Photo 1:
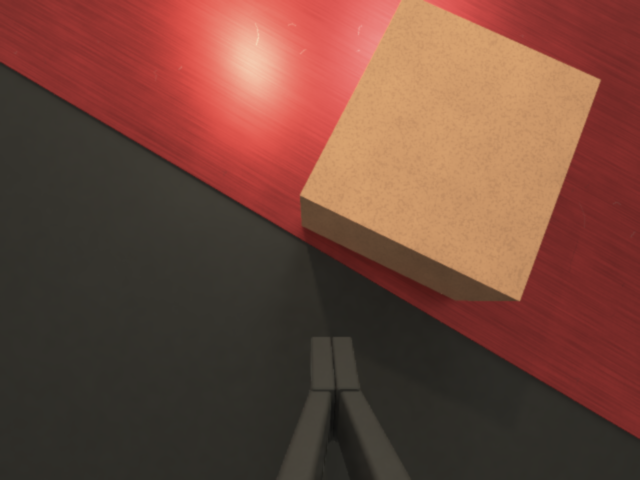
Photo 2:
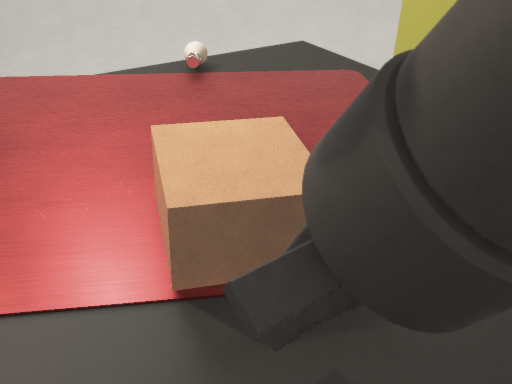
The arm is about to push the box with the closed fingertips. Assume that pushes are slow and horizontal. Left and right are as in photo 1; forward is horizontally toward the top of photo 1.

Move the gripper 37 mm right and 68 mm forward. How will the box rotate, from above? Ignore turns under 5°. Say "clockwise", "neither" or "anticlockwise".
neither
